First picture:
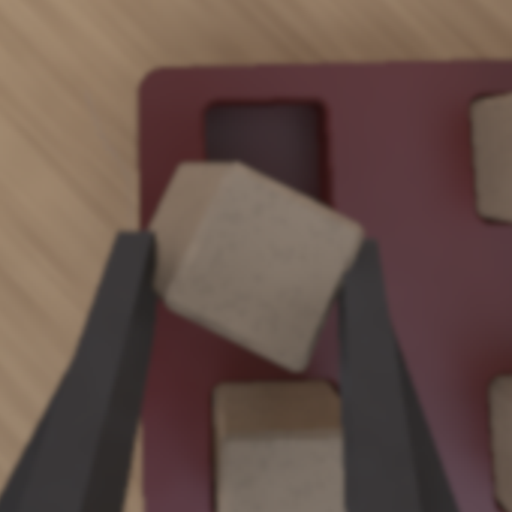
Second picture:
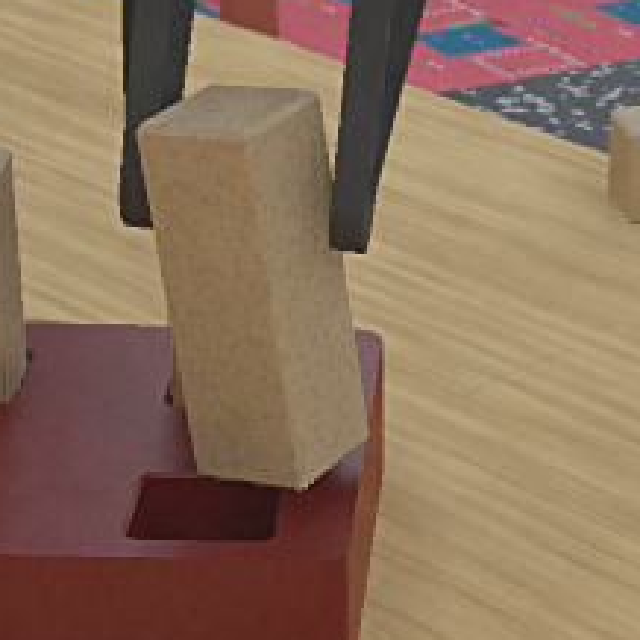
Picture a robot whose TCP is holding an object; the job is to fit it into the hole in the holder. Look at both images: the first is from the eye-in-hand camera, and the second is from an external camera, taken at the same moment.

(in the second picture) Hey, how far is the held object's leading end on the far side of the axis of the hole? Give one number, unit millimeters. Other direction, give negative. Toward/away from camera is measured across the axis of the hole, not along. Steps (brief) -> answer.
Tip at [284, 458], hole at [205, 505]
Gap along the axis ≈ 1.8 mm
Pushed straight in, it lands at [285, 470]
Its miss has a component of 32.4 px away from the camera
Scale that way ≈ 3.25 px/mm
Offset = 32.4 / 3.25 = 10.0 mm
Final answer: 10.0

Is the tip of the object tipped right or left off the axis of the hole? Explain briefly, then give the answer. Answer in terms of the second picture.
Tip at [284, 458]
30 mm back along its center line: [250, 251]
If it were straight, that would be at [278, 250]
The difference has a component of 27.7 px left
At about 7.65 px/mm, that's 27.7 / 7.65 = 3.6 mm
Its rear end leans asin(3.6 / 30) = 7° that way, so its tip points right
Final answer: Right

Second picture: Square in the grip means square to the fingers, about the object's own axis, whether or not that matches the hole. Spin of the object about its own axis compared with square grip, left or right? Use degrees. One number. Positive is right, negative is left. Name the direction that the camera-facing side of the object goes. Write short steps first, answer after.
Across its tip, its midline runs from [236, 451] to [333, 465]
Square in the fingers, that would run from [227, 462] to [342, 454]
So it's rolled about 25° left
Final answer: -25

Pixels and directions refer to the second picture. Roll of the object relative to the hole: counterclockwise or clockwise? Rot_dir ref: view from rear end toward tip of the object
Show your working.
Across its tip, its midline runs from [236, 451] to [333, 465]
Matched to the hole, that would run from [227, 464] to [342, 453]
So it's rolled about 28° clockwise
Final answer: Clockwise
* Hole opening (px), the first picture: [267, 163]
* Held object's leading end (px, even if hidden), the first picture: [207, 241]
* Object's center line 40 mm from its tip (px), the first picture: [253, 260]
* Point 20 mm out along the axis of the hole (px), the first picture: [276, 163]
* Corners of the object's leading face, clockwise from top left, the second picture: [204, 476], [268, 428], [364, 441], [301, 491]
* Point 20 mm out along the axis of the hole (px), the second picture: [199, 366]
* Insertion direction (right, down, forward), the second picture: [0.00, 0.87, 0.48]
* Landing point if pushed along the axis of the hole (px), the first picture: [207, 240]

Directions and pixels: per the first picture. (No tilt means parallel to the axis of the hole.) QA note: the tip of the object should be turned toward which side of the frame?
Right

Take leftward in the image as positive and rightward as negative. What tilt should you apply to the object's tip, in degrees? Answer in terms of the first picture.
-7°
